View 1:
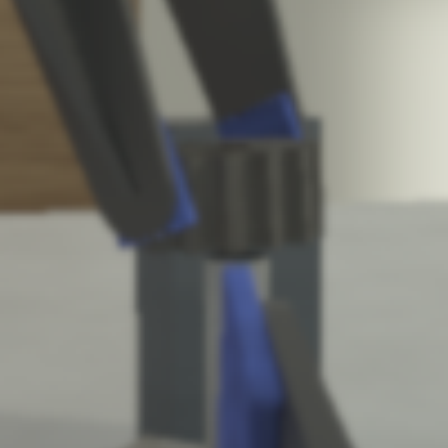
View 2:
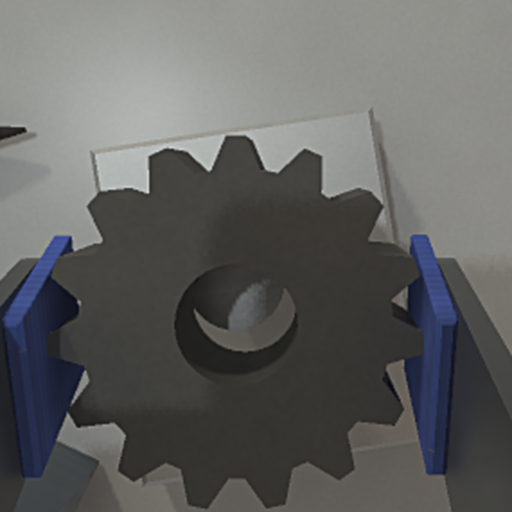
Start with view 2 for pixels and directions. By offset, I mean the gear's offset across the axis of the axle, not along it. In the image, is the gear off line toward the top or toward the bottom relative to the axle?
Toward the bottom
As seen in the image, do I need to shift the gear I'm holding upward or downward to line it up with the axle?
upward
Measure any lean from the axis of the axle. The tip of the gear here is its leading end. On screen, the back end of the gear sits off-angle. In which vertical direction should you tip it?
Up
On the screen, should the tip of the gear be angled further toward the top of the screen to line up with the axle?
No
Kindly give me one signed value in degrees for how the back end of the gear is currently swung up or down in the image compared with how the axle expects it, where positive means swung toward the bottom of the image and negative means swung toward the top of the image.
+3°
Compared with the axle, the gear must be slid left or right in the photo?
Left
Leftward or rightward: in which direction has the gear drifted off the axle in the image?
Rightward
